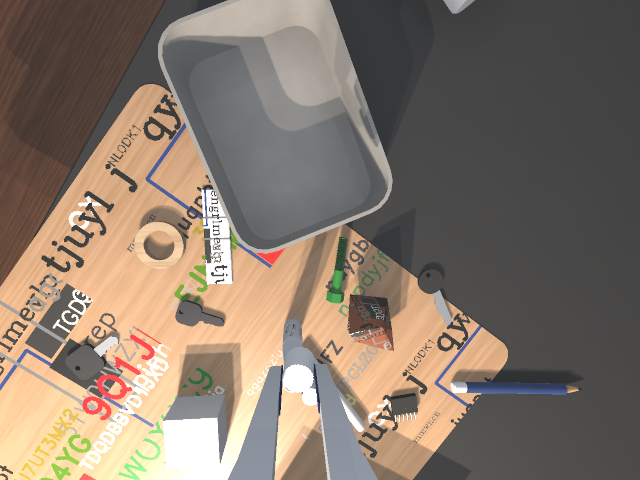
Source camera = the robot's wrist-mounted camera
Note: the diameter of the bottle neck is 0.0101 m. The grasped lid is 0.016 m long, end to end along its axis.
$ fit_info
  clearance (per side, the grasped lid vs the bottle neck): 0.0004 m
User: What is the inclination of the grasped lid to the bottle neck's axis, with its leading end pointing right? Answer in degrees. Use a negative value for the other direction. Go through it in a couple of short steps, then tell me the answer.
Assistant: Leading end at [300, 359]
10 mm back along its center line: [298, 371]
If it were straight, that would be at [300, 369]
The difference has a component of 1.8 px left
At about 2.06 px/mm, that's 1.8 / 2.06 = 0.9 mm
Its tail end leans asin(0.9 / 10) = 5° that way, so its leading end points right
Final answer: 5

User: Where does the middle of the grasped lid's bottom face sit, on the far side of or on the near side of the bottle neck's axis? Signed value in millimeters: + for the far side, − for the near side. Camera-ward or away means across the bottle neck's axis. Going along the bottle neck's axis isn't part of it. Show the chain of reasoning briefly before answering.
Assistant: Leading end at [300, 359], bottle neck at [292, 384]
Gap along the axis ≈ 17.0 mm
Pushed straight on, it lands at [299, 345]
Its miss has a component of 38.2 px to the near side
Scale that way ≈ 1.67 px/mm
Offset = 38.2 / 1.67 = 22.9 mm
Final answer: -22.9

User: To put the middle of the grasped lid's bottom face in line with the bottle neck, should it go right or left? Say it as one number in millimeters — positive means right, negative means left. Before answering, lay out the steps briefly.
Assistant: Leading end at [300, 359], bottle neck at [292, 384]
Gap along the axis ≈ 17.0 mm
Pushed straight on, it lands at [299, 345]
Its miss has a component of 7.9 px right
Scale that way ≈ 1.77 px/mm
Offset = 7.9 / 1.77 = 4.5 mm
Final answer: -4.5

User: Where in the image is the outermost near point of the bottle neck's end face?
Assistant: [291, 375]

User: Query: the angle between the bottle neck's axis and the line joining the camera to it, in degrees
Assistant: 30°

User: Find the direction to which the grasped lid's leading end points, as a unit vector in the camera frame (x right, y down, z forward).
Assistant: [0.01, -0.22, 0.98]

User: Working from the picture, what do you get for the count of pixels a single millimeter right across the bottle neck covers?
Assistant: 1.8

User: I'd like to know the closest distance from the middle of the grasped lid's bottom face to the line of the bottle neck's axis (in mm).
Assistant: 23.3 mm
